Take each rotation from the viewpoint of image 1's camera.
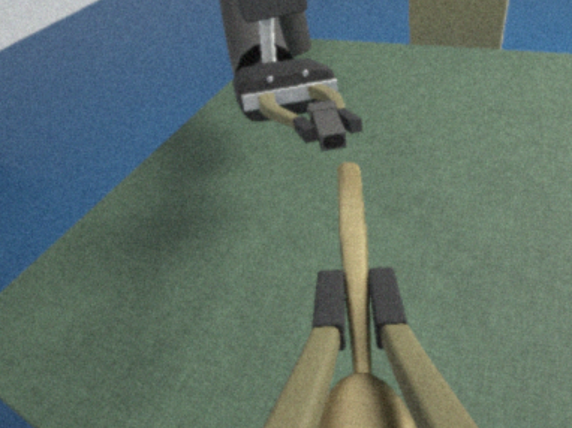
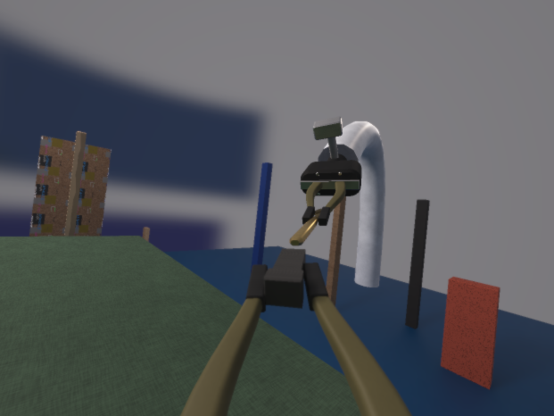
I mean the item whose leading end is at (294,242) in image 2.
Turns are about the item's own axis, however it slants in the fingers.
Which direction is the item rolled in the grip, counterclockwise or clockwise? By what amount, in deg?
clockwise, 9°
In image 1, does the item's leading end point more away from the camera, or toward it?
away
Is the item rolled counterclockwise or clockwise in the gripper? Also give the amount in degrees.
clockwise, 9°
